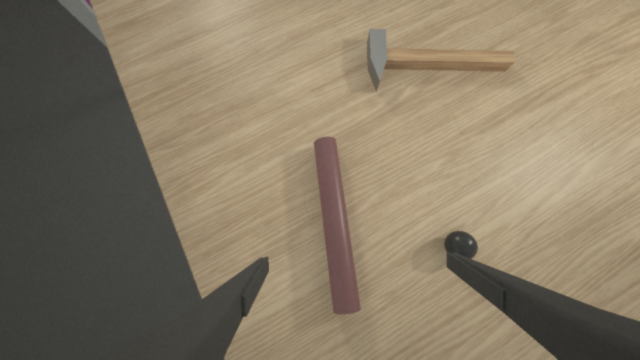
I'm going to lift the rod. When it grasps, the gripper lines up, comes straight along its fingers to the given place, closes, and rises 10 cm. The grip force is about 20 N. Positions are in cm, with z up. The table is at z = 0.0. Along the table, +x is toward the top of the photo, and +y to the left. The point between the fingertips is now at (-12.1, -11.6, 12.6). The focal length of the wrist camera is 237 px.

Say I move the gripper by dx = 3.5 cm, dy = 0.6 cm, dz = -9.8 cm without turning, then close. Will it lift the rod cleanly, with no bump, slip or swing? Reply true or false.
false

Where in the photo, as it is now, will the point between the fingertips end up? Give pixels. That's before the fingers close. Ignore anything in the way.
(336, 220)

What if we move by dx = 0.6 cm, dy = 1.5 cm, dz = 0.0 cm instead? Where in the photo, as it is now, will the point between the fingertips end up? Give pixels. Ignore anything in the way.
(330, 250)
